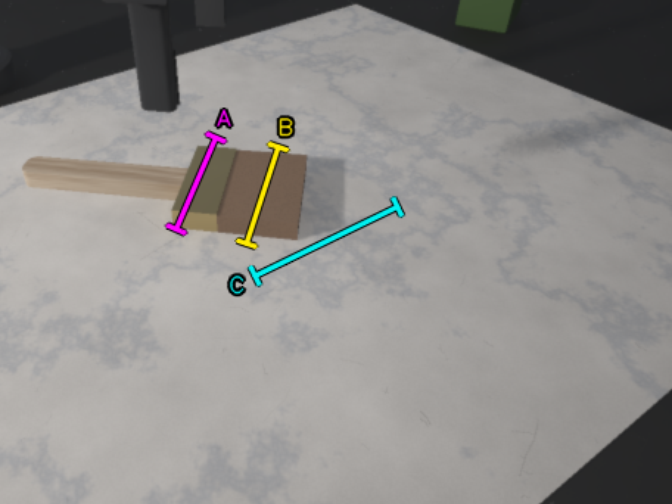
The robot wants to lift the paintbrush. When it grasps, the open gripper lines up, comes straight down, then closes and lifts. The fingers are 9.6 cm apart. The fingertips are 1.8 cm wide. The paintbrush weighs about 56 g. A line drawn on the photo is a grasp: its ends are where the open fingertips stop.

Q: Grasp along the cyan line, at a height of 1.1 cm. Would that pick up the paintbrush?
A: No
